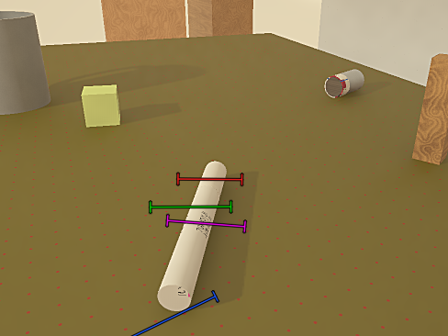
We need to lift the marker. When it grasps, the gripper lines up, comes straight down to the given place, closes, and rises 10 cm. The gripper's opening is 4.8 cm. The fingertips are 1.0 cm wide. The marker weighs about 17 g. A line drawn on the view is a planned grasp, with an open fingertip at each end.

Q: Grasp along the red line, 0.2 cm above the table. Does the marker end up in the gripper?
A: Yes.
